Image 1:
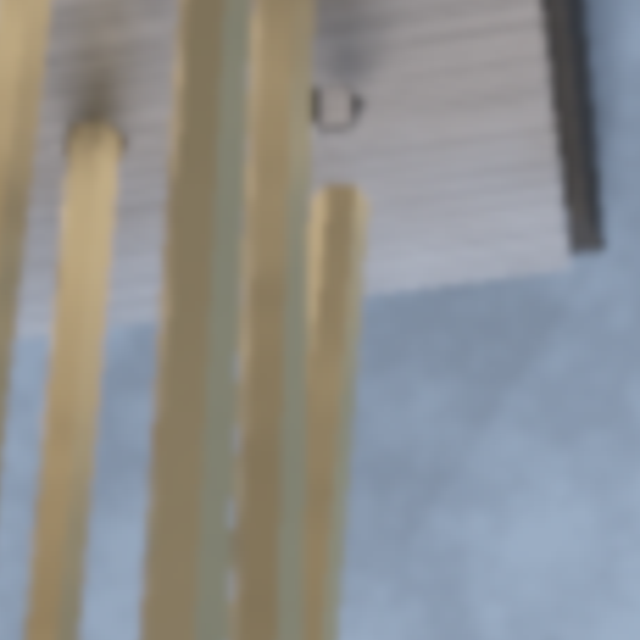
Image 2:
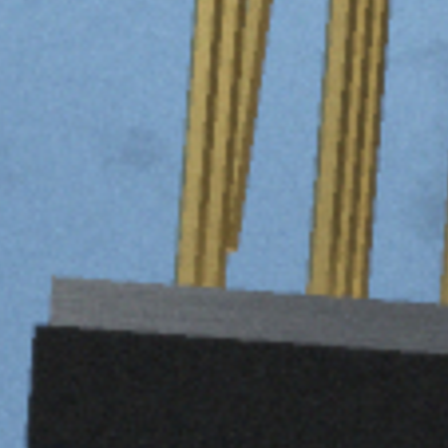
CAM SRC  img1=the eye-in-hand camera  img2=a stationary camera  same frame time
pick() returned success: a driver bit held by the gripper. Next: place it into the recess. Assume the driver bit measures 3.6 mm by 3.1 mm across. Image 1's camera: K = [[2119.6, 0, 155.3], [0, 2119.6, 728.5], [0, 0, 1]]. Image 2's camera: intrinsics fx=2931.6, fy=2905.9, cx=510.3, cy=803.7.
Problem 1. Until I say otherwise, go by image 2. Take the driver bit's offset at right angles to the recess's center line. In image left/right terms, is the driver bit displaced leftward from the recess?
Yes
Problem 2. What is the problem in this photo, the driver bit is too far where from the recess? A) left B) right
A
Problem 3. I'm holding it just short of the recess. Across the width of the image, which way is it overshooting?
To the left.
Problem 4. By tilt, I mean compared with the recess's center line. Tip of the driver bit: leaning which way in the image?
Left
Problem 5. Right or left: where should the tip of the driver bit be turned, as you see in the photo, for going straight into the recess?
right
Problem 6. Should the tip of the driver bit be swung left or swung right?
It should be swung right.
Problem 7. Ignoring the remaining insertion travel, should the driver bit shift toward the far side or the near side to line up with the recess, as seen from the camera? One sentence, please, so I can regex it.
It should shift toward the far side.
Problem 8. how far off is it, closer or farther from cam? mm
closer, 1.1 mm
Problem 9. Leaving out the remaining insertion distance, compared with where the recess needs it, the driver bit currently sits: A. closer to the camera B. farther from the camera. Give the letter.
A
